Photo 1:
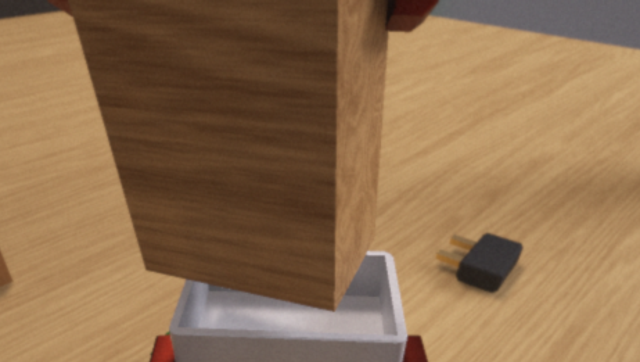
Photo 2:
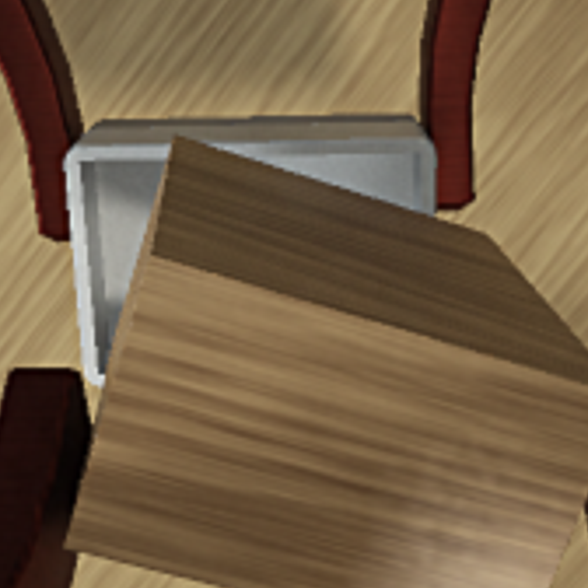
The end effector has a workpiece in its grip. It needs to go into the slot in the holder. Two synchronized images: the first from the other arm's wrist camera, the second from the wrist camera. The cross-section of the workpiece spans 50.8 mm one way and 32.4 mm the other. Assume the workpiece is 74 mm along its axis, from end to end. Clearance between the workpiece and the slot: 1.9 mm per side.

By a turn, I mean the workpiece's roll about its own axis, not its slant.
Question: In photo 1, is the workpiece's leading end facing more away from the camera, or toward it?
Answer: away
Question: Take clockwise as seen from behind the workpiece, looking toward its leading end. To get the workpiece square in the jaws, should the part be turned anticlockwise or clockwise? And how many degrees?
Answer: 20 deg anticlockwise
